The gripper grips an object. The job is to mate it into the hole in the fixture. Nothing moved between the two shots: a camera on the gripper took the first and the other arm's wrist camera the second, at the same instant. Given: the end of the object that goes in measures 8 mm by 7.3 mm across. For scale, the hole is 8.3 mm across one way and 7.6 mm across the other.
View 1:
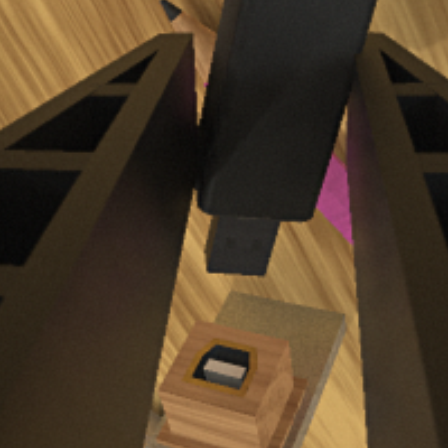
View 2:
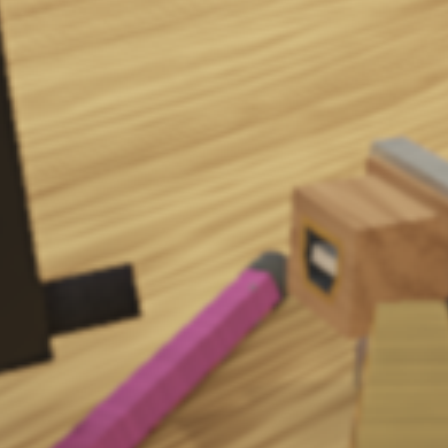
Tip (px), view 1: [232, 257]
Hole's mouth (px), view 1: [224, 365]
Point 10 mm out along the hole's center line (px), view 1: [216, 326]
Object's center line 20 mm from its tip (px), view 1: [262, 138]
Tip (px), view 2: [135, 289]
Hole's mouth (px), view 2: [320, 262]
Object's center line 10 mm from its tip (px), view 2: [58, 307]
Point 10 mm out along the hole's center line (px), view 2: [254, 274]
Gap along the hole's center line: 25.0 mm
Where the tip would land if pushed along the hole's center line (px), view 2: [304, 259]
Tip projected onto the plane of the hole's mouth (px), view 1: [250, 365]
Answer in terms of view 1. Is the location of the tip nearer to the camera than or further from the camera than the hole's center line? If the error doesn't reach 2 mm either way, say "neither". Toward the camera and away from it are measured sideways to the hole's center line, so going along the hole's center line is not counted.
neither
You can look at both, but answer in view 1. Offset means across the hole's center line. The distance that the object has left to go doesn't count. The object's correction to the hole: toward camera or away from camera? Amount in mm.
Away from camera, 1.0 mm.
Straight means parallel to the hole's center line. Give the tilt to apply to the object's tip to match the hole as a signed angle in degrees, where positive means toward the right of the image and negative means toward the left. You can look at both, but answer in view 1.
+17°
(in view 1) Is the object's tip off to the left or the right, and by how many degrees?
The left, 17°
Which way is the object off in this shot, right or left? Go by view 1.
It's off to the right.
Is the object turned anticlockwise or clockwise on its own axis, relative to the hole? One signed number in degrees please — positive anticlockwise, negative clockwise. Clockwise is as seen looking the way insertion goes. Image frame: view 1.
27
